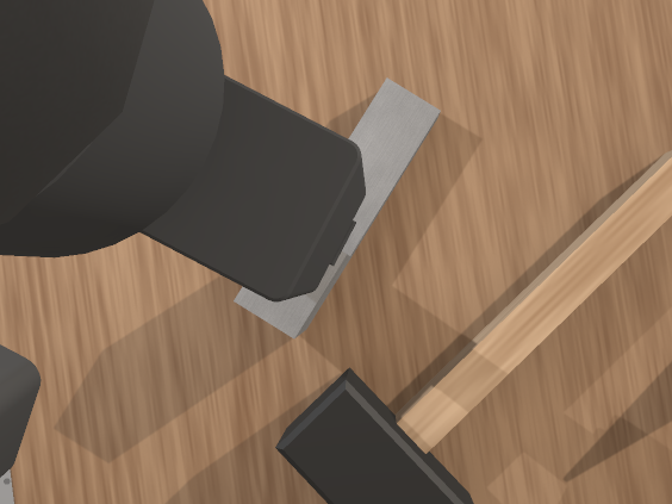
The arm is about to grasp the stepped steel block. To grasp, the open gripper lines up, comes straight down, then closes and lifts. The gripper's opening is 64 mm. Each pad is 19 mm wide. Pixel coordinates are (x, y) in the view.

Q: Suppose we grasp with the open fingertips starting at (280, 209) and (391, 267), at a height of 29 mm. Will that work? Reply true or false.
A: true
